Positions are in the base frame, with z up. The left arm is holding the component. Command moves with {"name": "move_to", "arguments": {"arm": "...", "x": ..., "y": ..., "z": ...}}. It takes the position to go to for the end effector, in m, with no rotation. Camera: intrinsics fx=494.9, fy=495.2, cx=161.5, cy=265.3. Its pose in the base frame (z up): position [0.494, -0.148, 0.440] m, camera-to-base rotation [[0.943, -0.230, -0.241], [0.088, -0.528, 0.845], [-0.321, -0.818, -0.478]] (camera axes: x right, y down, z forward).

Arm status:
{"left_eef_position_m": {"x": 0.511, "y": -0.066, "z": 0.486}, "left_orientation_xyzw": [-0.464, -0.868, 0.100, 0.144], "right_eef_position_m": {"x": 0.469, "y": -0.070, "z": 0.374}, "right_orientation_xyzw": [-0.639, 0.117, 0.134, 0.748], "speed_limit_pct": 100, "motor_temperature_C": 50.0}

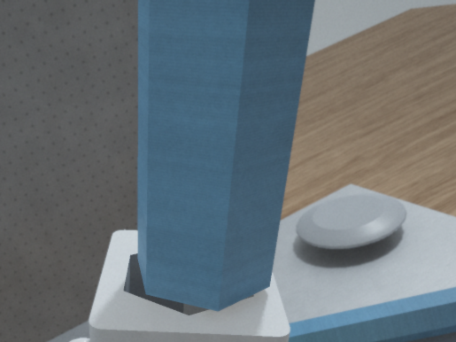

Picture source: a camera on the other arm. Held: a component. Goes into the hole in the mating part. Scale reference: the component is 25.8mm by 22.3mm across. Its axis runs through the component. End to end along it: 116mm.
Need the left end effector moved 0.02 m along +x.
{"name": "move_to", "arguments": {"arm": "left", "x": 0.531, "y": -0.066, "z": 0.486}}
